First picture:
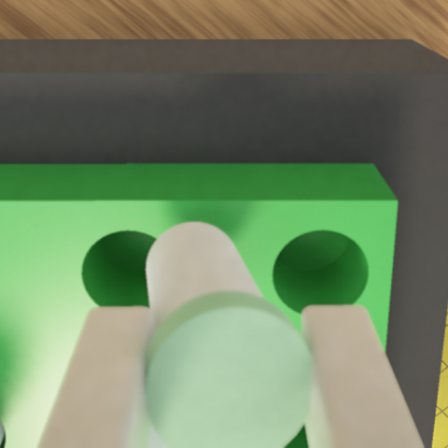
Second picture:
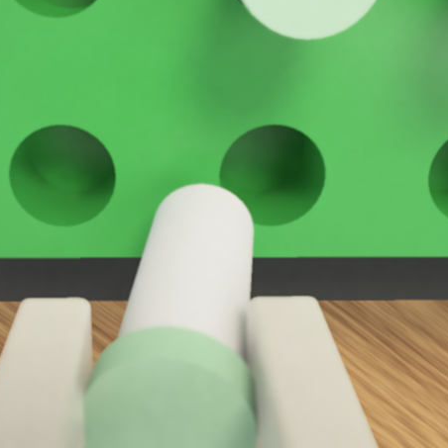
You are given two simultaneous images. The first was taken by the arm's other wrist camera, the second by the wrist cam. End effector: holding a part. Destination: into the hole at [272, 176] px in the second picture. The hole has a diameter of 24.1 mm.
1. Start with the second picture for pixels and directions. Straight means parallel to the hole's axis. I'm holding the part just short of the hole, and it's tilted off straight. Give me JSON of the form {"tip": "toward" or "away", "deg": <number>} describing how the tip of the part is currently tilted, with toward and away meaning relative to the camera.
{"tip": "toward", "deg": 5.4}
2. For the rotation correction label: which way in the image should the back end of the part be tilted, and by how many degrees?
Right, 9.8°
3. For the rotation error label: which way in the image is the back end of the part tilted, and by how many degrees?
Left, 9.8°
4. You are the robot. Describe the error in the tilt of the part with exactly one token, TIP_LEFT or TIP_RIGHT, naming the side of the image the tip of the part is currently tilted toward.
TIP_RIGHT
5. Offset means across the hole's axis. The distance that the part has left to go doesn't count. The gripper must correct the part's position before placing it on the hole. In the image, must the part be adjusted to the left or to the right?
To the right
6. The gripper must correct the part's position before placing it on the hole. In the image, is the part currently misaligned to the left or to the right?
To the left
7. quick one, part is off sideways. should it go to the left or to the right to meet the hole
to the right
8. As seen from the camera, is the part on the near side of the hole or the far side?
far
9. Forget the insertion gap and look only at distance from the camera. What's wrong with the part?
Too far from the camera.
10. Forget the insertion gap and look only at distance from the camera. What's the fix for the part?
Move it toward the camera.
